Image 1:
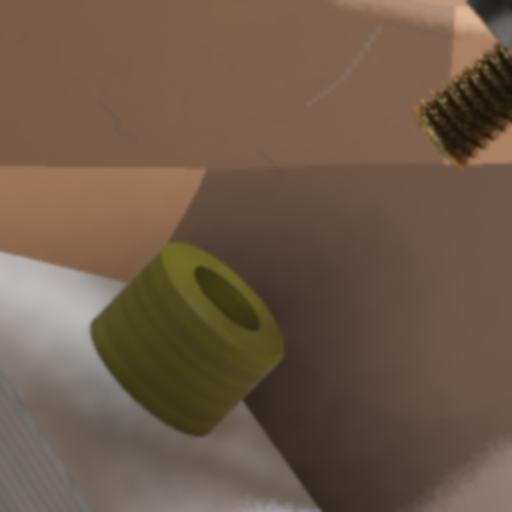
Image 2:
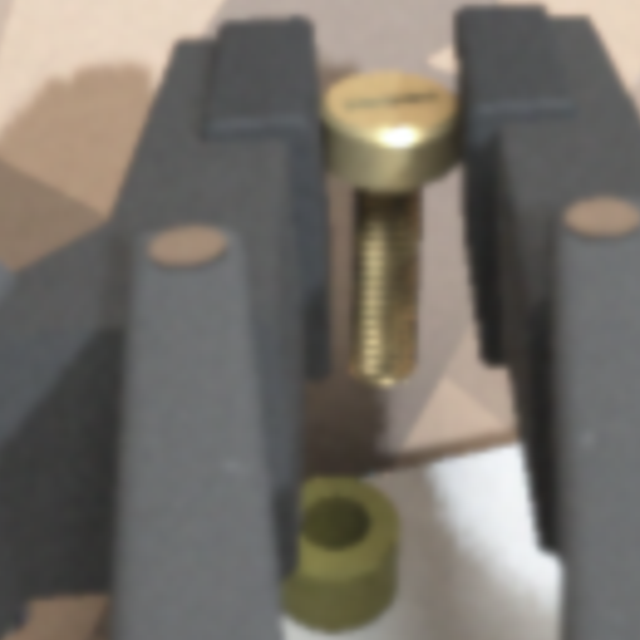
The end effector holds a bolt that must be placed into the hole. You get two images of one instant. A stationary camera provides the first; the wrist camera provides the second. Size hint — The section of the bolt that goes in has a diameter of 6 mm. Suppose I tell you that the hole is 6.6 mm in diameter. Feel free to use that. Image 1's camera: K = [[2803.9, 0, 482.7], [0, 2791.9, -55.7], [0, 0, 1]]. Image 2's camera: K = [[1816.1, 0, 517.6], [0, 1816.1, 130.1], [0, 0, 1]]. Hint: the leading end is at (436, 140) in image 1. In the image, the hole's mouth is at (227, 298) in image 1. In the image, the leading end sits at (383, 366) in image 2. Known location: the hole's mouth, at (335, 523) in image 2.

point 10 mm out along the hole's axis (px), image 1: (318, 205)
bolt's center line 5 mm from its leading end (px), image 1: (489, 96)
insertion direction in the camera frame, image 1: [-0.69, 0.71, 0.17]
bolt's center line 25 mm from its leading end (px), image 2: (391, 110)
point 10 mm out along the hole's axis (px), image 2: (336, 449)
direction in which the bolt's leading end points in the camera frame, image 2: [-0.06, 0.88, 0.48]
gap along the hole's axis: 20.5 mm
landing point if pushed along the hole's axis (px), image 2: (378, 523)
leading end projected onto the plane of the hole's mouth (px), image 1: (245, 334)
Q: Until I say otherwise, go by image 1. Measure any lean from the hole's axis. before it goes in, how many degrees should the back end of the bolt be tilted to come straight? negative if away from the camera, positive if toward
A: +6°
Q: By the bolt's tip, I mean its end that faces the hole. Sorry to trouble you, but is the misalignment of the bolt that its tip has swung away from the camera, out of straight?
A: No
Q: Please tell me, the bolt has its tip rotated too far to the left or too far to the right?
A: Too far to the left.
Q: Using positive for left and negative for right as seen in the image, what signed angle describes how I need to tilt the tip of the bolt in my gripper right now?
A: -6°
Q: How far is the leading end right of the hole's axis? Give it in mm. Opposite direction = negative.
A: 2.8
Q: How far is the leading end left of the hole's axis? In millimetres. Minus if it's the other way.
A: -2.8
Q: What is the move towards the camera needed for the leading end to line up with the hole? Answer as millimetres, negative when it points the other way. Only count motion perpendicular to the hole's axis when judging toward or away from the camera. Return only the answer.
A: -2.8
